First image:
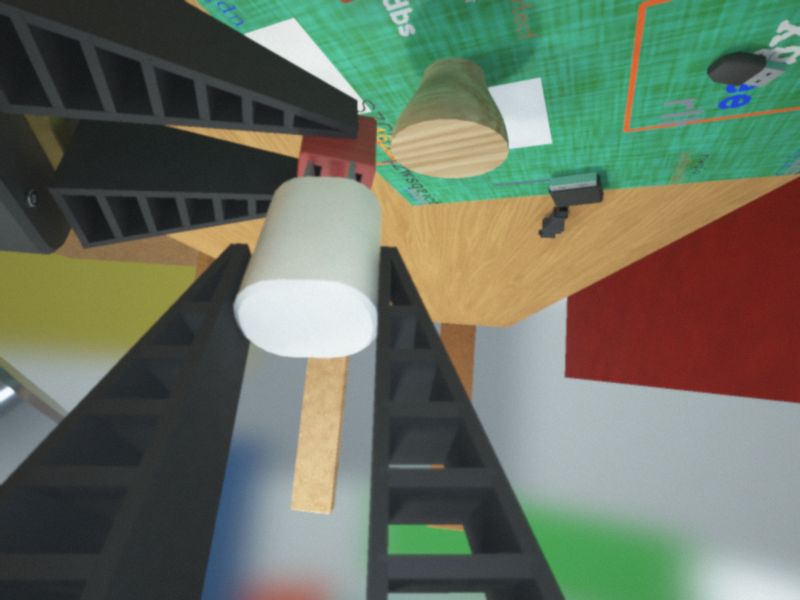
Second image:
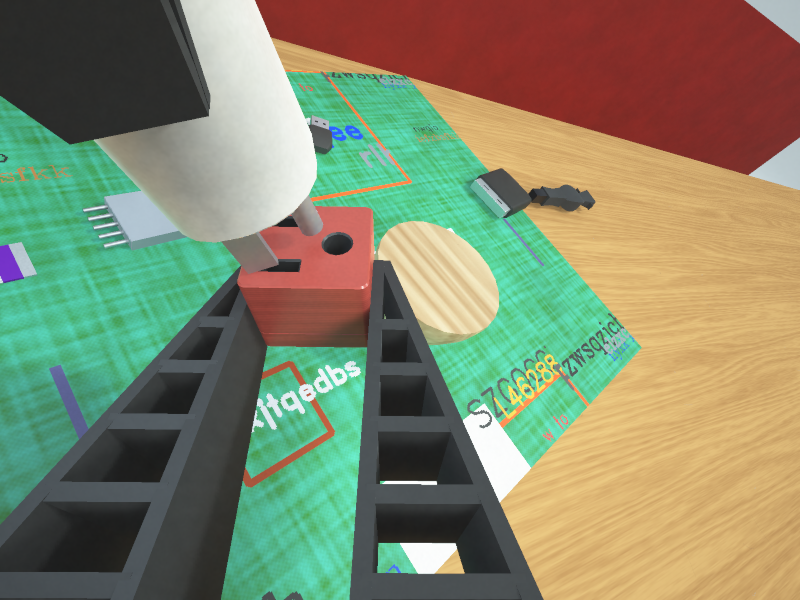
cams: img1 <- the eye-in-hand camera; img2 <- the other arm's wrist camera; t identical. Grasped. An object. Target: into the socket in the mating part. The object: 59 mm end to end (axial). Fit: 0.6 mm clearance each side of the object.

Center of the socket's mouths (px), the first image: (333, 190)
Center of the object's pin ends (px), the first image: (333, 184)
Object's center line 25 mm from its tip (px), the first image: (324, 232)
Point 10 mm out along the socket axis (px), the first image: (331, 213)
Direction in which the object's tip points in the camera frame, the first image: [-0.01, -0.72, 0.69]
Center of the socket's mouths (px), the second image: (309, 242)
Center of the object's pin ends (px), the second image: (286, 237)
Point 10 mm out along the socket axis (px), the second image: (301, 206)
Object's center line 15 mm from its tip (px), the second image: (251, 182)
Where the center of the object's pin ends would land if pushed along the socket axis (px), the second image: (287, 243)
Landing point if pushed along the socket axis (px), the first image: (334, 180)
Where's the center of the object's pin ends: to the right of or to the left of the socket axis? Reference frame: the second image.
Left
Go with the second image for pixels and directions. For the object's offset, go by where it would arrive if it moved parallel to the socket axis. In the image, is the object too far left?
Yes
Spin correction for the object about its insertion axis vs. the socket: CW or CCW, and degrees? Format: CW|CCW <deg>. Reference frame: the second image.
CW 13
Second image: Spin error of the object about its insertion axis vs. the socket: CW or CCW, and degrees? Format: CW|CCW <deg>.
CCW 13
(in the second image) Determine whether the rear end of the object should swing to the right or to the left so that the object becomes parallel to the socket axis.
Right
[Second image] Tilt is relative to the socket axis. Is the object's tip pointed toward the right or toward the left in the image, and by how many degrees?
Toward the right, 13°
